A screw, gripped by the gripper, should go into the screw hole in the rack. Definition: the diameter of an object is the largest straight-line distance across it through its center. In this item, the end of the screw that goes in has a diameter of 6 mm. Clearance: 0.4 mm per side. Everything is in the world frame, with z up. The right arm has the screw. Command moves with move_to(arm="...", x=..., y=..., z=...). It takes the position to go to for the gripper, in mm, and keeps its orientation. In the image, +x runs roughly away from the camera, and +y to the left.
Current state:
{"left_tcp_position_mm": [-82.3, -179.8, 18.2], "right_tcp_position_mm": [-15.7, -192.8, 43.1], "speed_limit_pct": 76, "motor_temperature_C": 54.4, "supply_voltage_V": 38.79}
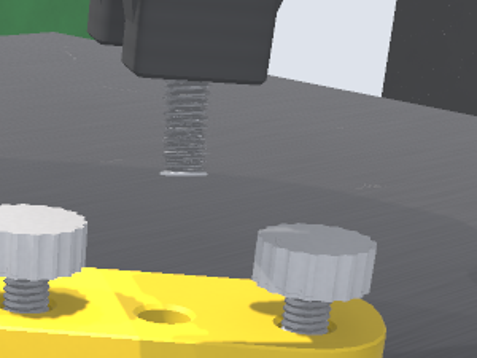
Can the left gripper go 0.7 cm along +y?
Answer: move_to(arm="left", x=-82.3, y=-172.8, z=18.2)

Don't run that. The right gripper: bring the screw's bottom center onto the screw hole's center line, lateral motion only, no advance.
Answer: move_to(arm="right", x=-19.0, y=-191.5, z=43.1)
